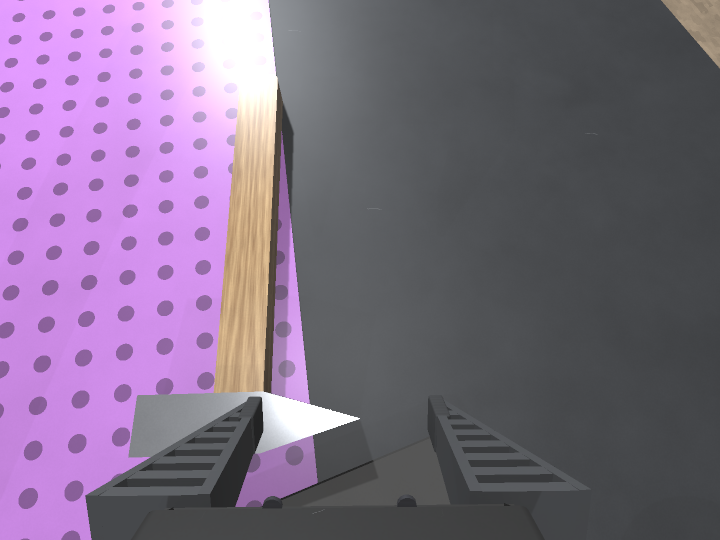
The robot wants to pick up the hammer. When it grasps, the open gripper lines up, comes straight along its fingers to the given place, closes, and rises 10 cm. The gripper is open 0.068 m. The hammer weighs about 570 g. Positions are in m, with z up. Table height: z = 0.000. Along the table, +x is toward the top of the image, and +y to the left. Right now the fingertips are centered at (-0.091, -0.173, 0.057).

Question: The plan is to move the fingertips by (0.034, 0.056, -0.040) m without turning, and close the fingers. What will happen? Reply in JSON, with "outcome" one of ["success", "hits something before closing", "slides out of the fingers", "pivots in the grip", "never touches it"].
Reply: {"outcome": "success"}

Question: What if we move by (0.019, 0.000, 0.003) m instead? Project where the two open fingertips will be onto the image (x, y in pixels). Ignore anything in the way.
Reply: (265, 367) and (426, 366)

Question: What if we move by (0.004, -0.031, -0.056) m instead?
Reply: (342, 405) and (466, 404)
